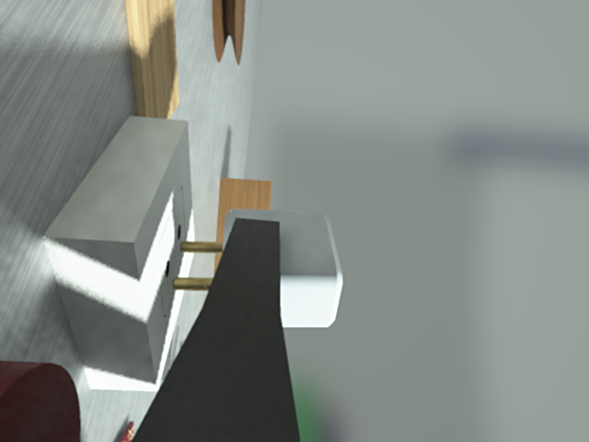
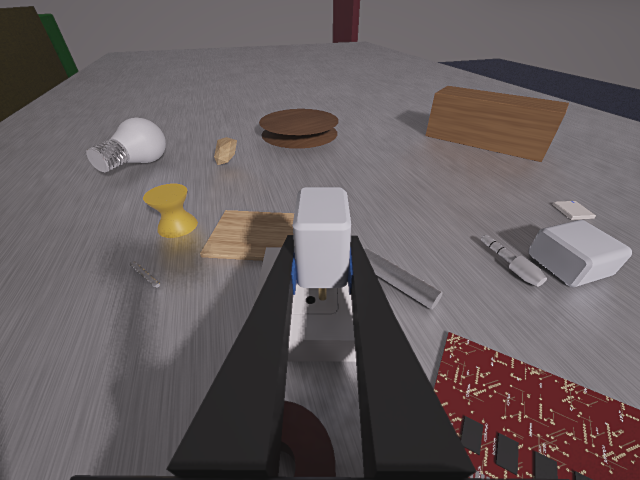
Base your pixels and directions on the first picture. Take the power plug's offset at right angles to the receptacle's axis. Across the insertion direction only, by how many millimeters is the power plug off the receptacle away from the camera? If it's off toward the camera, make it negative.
+5 mm

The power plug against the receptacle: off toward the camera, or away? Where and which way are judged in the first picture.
away

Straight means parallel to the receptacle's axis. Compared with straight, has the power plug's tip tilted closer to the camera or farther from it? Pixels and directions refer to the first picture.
Closer to the camera.

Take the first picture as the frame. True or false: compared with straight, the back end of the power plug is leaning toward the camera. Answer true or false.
false

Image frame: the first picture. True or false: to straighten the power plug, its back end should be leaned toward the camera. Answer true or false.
true

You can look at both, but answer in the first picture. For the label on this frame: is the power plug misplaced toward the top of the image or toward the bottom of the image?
Bottom

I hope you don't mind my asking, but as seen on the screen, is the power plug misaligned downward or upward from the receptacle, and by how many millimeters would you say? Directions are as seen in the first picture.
Downward, 5 mm

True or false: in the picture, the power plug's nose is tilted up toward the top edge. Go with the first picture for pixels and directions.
False

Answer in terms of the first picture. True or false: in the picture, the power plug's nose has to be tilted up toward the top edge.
True
